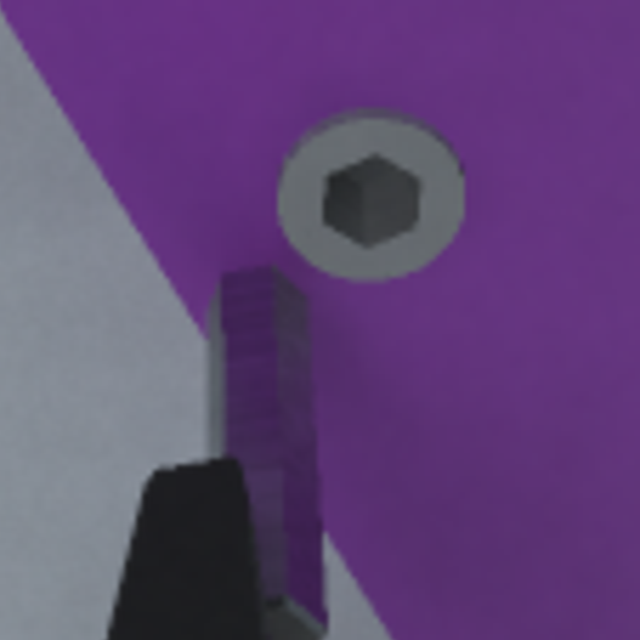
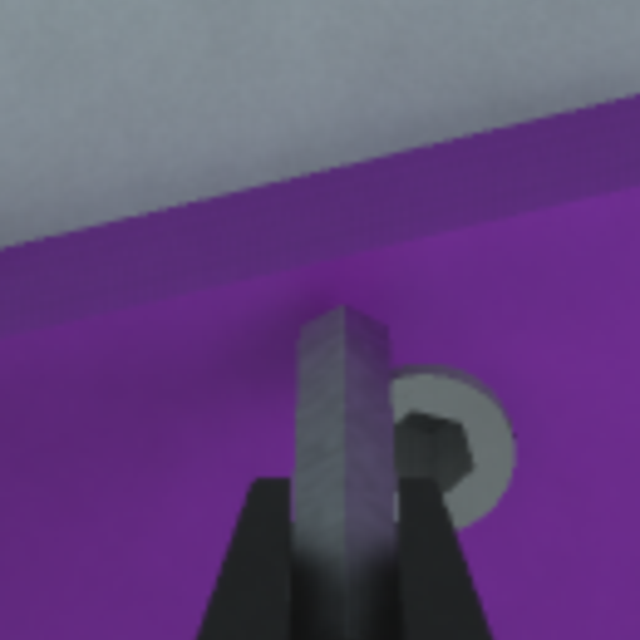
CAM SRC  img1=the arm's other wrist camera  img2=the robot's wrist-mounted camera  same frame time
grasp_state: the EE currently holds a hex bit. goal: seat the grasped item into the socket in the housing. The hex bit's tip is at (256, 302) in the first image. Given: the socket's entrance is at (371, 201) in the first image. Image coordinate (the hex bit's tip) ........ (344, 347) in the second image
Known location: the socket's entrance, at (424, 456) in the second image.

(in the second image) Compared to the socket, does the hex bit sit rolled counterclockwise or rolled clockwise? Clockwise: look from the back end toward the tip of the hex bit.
Clockwise

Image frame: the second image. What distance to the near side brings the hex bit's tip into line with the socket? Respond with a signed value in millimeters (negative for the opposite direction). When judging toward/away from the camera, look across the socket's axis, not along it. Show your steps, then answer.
The second image: tip at (344, 347), socket at (424, 456)
The first image: tip at (256, 302), socket at (371, 201)
Let g be the gap along the axis, d the offset away from the second image's camera, and s the offset to the right in the second image
s ≈ -5.3 mm
In the second image it looks -7.4 mm out along the axis: 0.54 g + 0.84 d + 0.02 s = -7.4
In the first image it looks -8.6 mm across the axis (right is positive): 0.99 d - 0.12 s = -8.6
Solving: g = 1.0 mm, d = -9.3 mm
Answer: -9.3

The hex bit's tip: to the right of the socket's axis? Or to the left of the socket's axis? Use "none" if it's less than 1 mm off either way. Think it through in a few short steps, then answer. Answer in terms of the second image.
Tip at (344, 347), socket at (424, 456)
Gap along the axis ≈ 1.0 mm
Pushed straight in, it lands at (344, 339)
Its miss has a component of 75.8 px left
Scale that way ≈ 14.36 px/mm
Offset = 75.8 / 14.36 = 5.3 mm
Answer: Left
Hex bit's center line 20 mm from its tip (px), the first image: (262, 479)
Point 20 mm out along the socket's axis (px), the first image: (389, 371)
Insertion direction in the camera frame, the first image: [-0.04, -0.56, 0.83]
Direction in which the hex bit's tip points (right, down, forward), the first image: [-0.04, -0.56, 0.83]
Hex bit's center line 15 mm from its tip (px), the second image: (344, 474)
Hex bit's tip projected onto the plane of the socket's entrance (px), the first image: (256, 294)

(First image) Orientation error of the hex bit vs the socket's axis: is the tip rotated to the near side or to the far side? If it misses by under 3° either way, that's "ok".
ok
